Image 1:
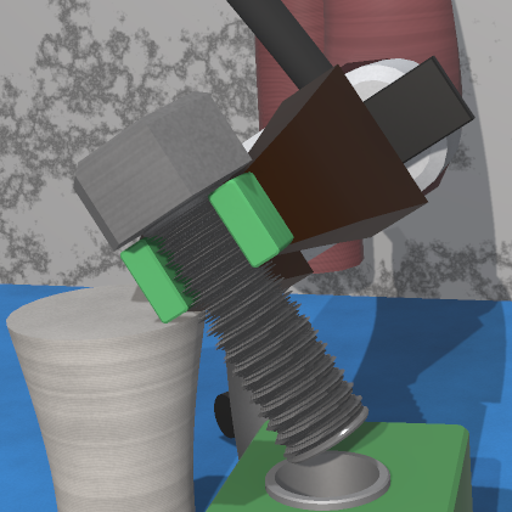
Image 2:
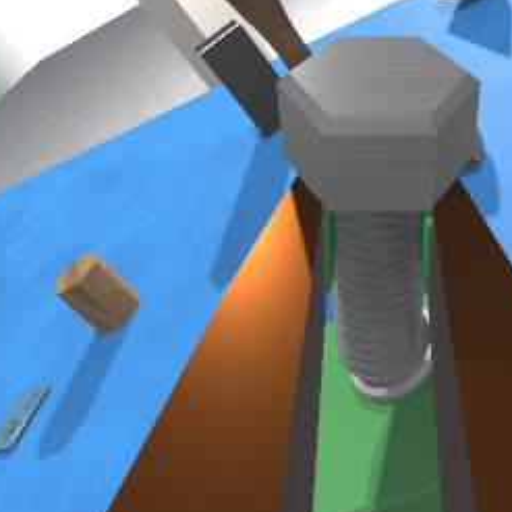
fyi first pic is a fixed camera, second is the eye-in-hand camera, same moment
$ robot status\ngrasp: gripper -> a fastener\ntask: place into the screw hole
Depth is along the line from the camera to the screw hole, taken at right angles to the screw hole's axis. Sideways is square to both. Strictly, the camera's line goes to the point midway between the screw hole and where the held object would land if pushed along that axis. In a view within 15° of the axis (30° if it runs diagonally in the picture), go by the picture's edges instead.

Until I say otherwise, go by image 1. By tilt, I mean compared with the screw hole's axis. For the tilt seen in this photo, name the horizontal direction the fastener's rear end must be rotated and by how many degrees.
Right, 29.1°
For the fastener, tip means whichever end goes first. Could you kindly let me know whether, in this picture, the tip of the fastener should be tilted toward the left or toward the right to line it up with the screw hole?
The tip should be tilted toward the left.
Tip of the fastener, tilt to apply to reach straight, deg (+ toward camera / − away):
-9.3°
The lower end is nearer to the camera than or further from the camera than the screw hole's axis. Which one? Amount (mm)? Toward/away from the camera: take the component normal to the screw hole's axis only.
further, 4 mm
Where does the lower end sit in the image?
x=329, y=437
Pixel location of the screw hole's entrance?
x=326, y=474
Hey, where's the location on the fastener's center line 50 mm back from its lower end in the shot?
x=194, y=228
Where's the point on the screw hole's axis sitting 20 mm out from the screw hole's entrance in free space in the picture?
x=320, y=378
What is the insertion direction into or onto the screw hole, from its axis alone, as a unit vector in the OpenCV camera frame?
[0.08, 0.98, 0.16]
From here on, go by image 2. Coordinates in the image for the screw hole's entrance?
x=392, y=346
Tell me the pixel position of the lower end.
x=378, y=345
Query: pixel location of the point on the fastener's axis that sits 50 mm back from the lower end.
x=378, y=175
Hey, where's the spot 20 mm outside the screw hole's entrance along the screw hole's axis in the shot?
x=348, y=295
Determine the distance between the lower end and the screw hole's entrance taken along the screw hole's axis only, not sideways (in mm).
6 mm
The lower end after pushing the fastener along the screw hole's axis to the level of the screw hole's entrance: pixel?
x=391, y=361
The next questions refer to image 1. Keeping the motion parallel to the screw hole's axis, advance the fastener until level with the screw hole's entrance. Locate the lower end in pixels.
x=331, y=466
